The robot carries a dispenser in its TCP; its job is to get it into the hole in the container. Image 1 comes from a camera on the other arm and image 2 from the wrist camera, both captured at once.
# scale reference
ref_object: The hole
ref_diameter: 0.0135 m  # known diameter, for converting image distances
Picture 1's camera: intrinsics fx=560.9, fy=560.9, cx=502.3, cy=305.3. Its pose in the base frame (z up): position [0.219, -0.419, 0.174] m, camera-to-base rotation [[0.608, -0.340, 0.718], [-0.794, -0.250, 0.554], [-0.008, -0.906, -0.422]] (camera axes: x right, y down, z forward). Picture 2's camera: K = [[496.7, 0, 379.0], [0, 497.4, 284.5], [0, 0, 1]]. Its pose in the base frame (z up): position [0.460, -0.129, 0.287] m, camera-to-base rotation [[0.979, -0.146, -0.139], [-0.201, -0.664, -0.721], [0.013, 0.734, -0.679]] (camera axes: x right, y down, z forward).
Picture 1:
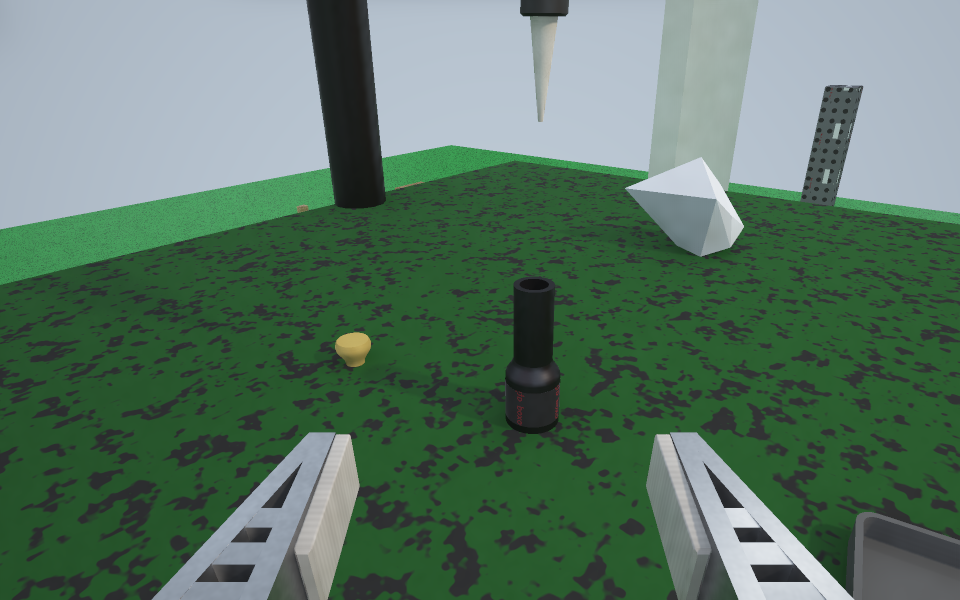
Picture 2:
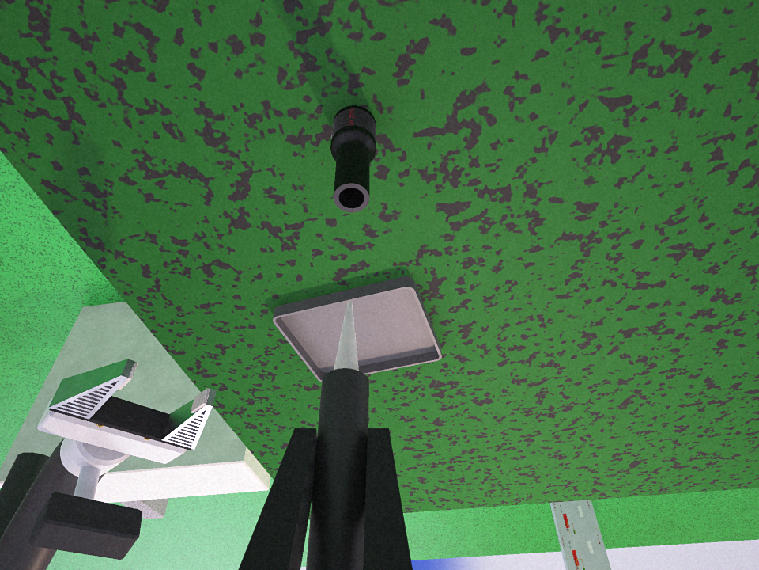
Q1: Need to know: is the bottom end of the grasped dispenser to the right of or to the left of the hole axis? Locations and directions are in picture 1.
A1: Right
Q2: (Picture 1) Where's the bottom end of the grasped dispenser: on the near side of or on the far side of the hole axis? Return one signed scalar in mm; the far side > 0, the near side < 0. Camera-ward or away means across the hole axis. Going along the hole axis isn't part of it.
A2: -0.1
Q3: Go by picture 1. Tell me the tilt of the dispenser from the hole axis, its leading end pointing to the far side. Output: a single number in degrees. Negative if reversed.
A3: +2.0
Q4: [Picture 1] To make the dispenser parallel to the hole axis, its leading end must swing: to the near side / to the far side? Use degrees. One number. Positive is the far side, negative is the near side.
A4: -2.0
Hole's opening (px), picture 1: (534, 284)
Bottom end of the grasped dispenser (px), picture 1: (540, 121)
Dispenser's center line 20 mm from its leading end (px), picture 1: (542, 68)
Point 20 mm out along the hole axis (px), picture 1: (534, 242)
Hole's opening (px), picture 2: (351, 198)
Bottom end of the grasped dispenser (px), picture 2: (349, 302)
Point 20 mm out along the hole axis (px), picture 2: (350, 222)
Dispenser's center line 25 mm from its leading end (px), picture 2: (347, 350)
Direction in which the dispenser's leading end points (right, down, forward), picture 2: [0.00, -0.76, 0.65]
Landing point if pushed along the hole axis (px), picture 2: (353, 199)
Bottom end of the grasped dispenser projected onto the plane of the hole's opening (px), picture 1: (537, 284)
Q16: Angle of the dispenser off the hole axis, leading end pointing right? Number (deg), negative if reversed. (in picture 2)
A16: +0.6
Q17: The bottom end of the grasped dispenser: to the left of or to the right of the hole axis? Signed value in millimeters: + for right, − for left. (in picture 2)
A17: +1.1
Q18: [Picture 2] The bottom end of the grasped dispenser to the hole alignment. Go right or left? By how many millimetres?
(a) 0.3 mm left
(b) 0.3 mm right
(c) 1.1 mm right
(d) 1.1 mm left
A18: d
